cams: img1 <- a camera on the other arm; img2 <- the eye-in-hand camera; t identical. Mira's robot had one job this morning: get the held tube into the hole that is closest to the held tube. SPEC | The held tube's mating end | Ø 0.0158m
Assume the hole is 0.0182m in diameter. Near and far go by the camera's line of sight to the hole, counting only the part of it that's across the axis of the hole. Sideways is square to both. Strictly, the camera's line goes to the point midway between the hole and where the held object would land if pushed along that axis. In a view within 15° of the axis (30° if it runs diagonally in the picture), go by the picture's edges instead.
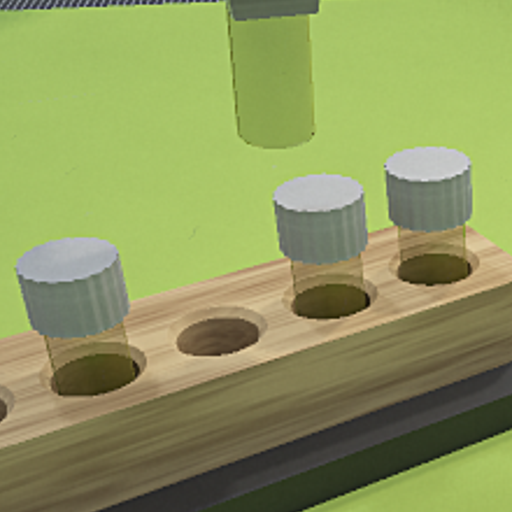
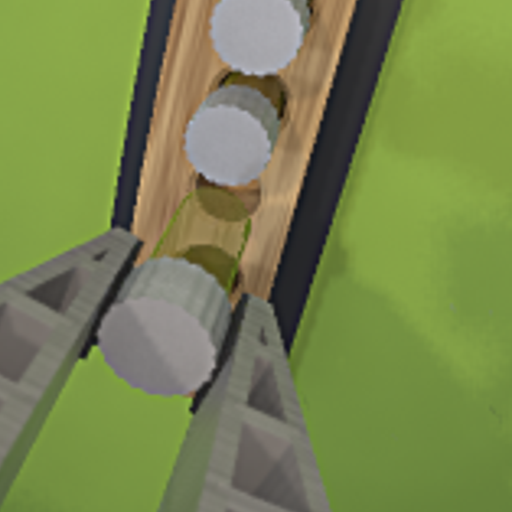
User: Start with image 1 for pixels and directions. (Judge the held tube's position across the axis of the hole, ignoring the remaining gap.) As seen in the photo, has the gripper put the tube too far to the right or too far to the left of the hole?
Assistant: It has put it too far to the right.

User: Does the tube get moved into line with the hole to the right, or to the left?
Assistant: left

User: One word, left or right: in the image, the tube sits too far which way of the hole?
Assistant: right

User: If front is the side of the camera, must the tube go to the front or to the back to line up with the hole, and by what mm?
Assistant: To the front, 4 mm.

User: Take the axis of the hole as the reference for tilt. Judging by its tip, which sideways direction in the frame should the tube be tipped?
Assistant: Right

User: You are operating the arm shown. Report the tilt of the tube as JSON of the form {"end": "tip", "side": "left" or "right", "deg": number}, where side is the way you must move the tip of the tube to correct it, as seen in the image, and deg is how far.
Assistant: {"end": "tip", "side": "right", "deg": 3}
